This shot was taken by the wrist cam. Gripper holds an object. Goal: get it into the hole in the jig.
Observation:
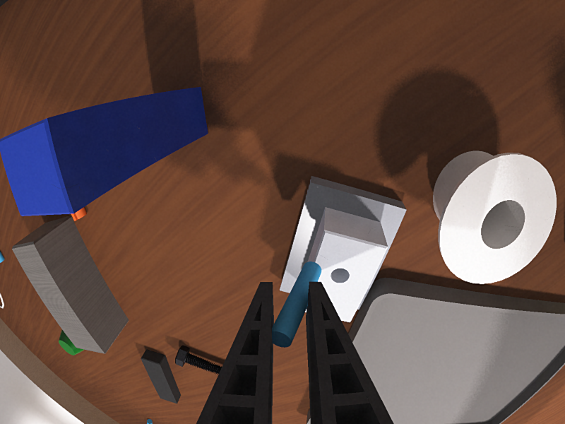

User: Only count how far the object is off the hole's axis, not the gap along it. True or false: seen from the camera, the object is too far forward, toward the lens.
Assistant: True
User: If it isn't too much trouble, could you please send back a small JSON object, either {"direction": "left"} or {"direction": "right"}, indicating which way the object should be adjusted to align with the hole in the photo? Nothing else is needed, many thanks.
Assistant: {"direction": "right"}
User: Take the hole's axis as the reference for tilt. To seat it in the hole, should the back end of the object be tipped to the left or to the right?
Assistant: right
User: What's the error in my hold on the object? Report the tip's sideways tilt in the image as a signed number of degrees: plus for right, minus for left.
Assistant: 11.7°
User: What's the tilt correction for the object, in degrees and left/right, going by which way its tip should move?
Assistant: 11.7° left
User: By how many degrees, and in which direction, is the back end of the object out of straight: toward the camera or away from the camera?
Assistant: 1.7°, away from the camera
